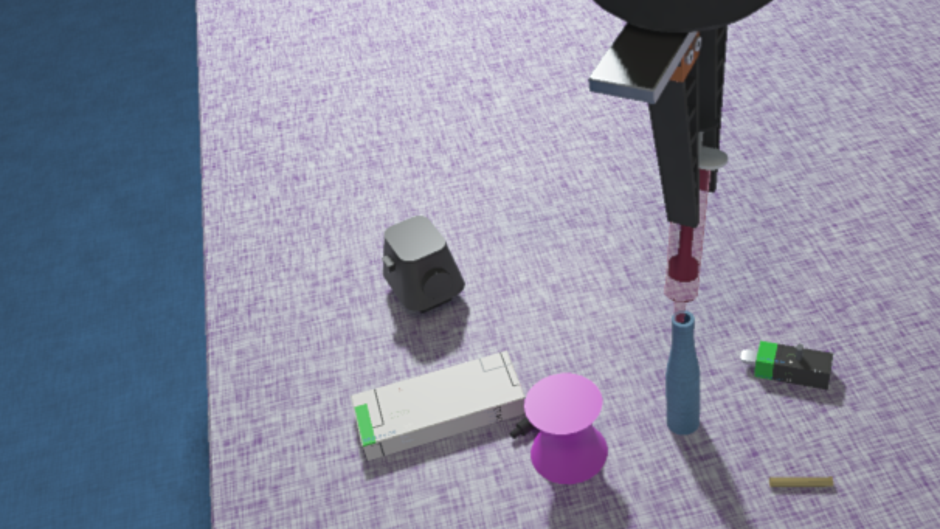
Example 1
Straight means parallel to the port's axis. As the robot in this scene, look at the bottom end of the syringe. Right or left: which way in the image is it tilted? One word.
left

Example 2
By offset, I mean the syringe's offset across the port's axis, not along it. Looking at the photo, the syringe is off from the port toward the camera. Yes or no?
Yes

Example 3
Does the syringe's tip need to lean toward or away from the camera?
It needs to lean away from the camera.

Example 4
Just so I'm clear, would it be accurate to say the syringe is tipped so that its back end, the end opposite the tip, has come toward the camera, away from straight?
No

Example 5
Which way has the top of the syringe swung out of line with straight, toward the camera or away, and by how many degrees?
Away from the camera, 9°

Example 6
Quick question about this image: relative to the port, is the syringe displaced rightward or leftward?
It's displaced leftward.
